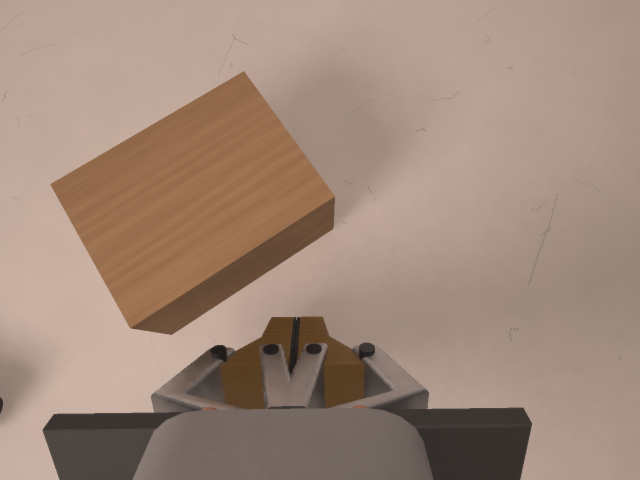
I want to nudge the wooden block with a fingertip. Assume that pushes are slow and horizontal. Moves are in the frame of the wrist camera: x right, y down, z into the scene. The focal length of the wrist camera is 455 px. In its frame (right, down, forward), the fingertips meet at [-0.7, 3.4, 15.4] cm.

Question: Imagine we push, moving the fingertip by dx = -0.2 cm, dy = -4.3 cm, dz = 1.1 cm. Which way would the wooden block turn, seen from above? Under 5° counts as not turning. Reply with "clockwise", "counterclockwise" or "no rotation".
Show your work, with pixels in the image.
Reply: The push goes from [298, 340] to [294, 213].
In the image, it goes mostly up.
The center of mass is at [206, 208]. Projected to the push's height, it's at [214, 218].
The push's line passes right of the center of mass.
Pushing up, right of the center of mass, turns it counterclockwise.
Answer: counterclockwise
